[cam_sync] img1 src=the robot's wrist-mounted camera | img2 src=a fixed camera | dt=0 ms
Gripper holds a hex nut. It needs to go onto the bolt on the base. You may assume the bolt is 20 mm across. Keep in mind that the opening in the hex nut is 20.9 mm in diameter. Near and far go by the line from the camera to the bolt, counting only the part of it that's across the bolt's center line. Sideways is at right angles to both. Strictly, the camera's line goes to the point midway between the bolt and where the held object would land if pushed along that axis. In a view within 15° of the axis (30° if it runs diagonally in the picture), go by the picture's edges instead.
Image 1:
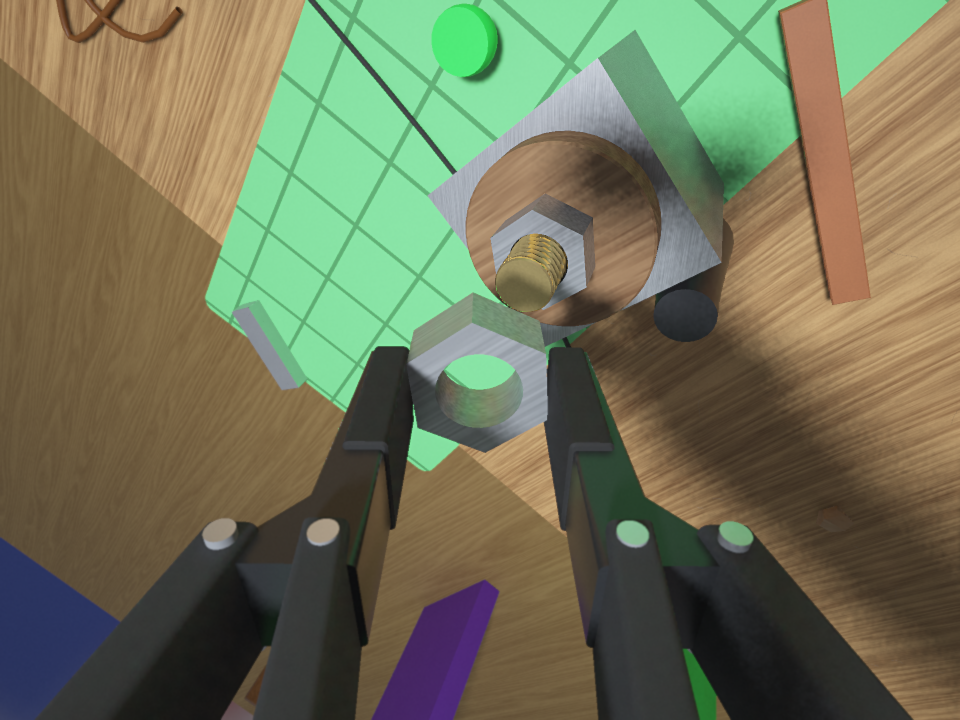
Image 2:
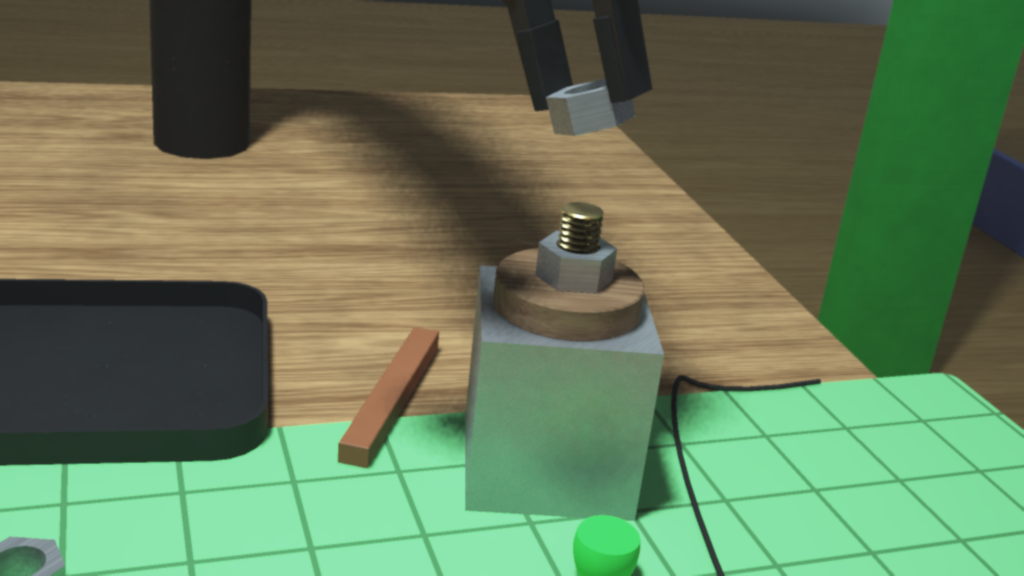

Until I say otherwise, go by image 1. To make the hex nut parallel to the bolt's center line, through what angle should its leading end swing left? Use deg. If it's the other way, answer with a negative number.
-15
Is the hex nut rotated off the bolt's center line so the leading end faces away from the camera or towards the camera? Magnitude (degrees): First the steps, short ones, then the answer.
Leading end at (479, 356)
10 mm back along its center line: (479, 376)
If it were straight, that would be at (465, 378)
The difference has a component of 6.9 px towards the camera
At about 2.98 px/mm, that's 6.9 / 2.98 = 2.3 mm
Its tail end leans asin(2.3 / 10) = 13° that way, so its leading end points away from the camera
Final answer: away, 13°
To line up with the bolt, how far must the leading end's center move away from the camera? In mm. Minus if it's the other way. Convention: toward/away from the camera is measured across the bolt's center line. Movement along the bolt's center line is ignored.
-0.1
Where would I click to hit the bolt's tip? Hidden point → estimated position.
(523, 286)
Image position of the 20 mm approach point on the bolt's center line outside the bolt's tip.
(503, 317)
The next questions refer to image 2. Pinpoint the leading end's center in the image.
(594, 125)
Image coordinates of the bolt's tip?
(583, 209)
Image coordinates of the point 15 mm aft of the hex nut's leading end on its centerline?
(587, 92)
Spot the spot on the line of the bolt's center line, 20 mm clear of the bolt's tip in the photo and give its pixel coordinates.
(588, 168)
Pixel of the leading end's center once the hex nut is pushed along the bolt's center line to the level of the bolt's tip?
(583, 209)
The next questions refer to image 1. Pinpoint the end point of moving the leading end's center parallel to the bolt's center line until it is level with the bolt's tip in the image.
(523, 286)
